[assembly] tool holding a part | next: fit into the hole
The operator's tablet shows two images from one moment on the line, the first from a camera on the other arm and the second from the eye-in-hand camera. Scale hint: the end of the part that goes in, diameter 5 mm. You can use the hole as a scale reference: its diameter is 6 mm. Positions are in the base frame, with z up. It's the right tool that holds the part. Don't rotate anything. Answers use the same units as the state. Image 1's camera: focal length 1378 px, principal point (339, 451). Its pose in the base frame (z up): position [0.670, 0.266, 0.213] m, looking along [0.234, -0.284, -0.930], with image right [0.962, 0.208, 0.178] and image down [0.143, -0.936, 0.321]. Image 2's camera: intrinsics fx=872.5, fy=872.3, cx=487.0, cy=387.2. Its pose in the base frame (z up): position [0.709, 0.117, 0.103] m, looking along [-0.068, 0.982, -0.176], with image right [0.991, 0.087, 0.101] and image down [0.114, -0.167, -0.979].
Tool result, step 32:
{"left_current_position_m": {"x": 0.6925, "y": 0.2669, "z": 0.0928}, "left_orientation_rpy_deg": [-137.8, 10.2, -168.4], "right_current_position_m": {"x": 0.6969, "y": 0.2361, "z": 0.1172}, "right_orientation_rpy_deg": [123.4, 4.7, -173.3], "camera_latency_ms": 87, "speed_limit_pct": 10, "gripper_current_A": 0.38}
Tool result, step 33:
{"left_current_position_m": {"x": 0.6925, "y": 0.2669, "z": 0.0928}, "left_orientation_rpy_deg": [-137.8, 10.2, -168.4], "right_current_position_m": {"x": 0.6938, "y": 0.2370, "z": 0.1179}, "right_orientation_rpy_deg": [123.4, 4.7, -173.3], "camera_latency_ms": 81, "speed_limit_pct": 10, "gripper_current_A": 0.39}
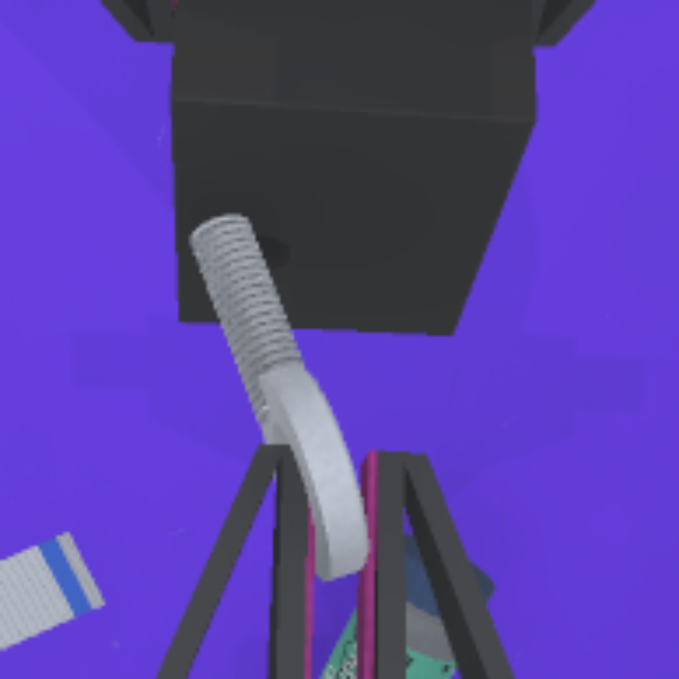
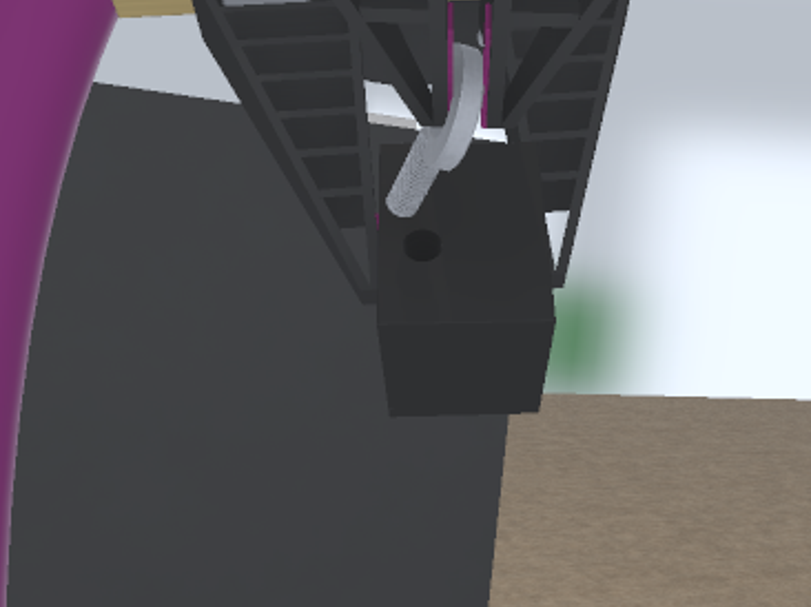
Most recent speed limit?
10%
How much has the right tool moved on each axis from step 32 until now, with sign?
{"x": -0.0031, "y": 0.0009, "z": 0.0007}
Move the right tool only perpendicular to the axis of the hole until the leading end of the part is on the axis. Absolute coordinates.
{"x": 0.6979, "y": 0.2335, "z": 0.1134}
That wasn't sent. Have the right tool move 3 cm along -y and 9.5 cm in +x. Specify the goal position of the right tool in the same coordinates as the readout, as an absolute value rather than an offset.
{"x": 0.7888, "y": 0.2070, "z": 0.1179}
